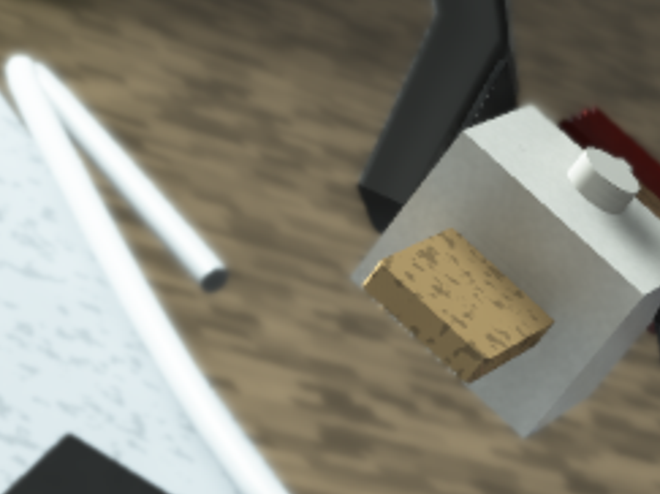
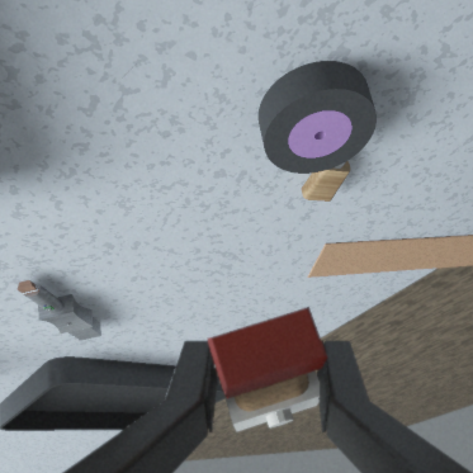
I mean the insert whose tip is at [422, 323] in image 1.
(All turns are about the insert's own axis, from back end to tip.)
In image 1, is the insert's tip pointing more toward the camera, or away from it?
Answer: Toward
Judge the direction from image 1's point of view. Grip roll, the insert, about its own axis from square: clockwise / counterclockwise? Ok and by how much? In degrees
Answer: 18° clockwise
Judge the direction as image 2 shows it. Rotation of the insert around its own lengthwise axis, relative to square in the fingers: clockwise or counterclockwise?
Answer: Counterclockwise
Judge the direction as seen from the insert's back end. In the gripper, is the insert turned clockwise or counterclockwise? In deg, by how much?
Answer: 18° counterclockwise
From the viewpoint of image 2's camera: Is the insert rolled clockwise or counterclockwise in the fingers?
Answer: Counterclockwise
